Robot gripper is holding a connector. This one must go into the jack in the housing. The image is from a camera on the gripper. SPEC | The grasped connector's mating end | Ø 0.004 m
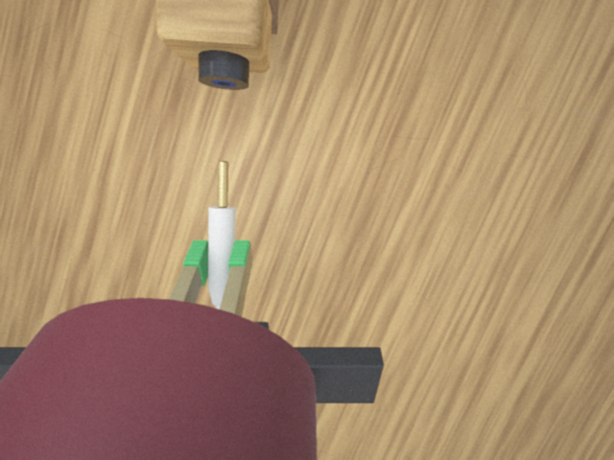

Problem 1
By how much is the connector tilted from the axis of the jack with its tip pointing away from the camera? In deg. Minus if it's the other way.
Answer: 0

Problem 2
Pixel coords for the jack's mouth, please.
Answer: (223, 83)

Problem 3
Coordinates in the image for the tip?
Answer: (223, 160)

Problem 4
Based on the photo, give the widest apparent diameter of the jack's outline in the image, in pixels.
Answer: 13 px

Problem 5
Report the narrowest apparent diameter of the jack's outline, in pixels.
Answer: 3 px

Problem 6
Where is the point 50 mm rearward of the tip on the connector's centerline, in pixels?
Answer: (221, 285)

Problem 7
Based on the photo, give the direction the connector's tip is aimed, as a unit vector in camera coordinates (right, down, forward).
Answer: [0.06, -0.98, -0.17]

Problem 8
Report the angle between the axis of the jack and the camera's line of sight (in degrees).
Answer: 77°

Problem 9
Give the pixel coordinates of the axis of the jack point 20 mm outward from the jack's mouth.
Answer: (222, 139)

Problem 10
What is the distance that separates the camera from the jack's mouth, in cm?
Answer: 13.5 cm

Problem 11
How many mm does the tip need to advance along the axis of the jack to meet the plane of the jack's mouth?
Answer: 27.8 mm

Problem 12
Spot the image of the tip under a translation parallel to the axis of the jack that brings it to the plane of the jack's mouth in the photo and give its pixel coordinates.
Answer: (224, 83)

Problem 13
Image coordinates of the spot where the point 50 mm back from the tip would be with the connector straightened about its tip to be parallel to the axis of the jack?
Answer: (221, 285)
